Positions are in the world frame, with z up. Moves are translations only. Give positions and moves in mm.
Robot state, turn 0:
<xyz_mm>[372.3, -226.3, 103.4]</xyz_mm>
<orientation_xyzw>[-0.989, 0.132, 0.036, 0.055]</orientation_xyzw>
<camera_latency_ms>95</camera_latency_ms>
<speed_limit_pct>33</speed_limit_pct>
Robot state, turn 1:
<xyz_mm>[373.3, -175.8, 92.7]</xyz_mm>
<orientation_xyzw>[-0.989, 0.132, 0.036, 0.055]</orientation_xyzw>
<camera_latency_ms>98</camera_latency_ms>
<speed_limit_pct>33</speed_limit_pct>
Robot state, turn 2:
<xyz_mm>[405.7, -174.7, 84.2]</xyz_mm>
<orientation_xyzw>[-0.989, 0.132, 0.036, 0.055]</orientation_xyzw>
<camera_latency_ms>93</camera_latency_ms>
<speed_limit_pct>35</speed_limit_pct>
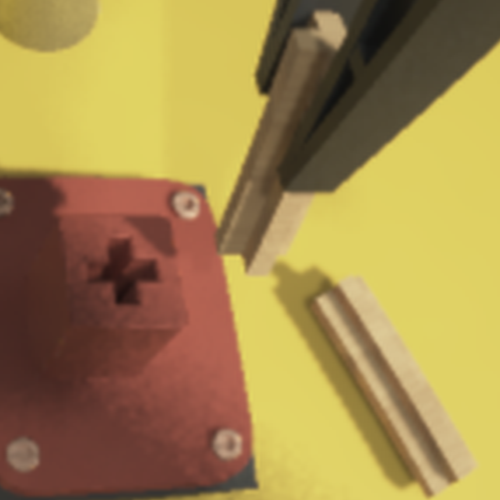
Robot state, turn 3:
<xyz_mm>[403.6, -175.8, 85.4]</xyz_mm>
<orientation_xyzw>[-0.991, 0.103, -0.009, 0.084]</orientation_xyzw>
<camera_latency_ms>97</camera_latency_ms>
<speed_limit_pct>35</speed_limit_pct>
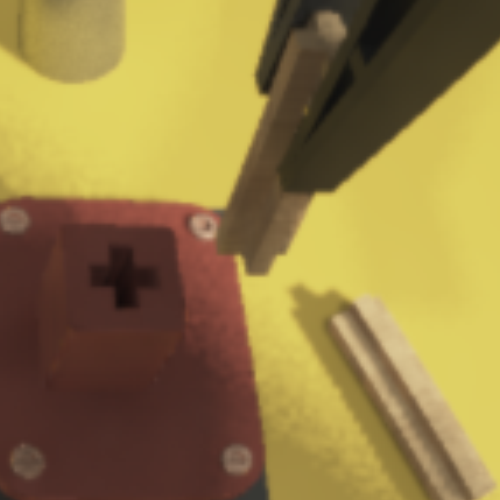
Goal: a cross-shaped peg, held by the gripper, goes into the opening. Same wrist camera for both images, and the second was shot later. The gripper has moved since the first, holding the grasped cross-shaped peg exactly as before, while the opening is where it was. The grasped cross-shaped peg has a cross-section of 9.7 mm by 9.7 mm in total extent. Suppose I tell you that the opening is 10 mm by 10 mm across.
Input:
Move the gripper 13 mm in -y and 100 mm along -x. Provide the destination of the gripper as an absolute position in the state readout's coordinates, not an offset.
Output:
[303.6, -188.8, 85.4]
